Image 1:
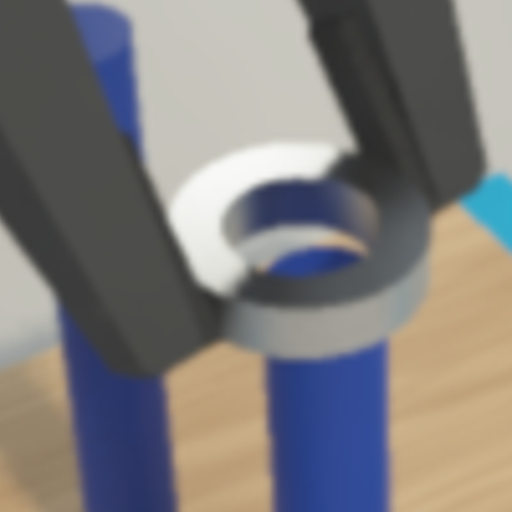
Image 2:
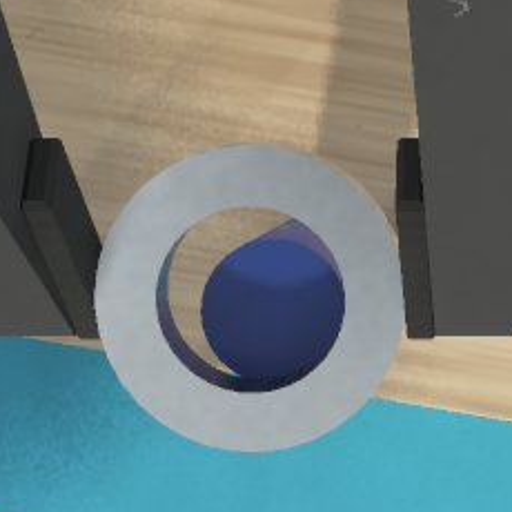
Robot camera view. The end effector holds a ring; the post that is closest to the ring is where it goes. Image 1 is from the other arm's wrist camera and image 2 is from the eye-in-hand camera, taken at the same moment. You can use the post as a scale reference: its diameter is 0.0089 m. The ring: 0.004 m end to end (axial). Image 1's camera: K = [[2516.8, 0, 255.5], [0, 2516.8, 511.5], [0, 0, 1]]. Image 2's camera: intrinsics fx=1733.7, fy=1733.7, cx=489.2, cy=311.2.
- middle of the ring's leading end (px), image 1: (300, 275)
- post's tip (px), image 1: (323, 285)
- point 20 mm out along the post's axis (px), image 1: (313, 39)
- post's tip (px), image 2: (274, 312)
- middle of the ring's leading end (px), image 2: (258, 290)
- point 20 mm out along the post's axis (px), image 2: (226, 357)
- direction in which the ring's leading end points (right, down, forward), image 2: [-0.03, -0.14, 0.99]
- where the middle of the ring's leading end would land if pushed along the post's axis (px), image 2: (259, 289)
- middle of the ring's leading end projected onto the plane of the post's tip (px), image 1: (300, 281)

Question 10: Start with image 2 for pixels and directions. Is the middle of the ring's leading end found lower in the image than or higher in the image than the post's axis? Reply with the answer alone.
higher

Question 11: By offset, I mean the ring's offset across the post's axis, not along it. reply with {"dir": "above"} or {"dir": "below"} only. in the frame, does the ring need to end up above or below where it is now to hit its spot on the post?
{"dir": "below"}

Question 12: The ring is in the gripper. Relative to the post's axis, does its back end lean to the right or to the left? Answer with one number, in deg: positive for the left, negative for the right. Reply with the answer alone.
-1.5

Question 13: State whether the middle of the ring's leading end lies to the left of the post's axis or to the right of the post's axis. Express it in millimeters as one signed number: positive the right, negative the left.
-0.9

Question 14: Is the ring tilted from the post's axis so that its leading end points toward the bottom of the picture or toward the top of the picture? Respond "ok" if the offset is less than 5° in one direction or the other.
ok
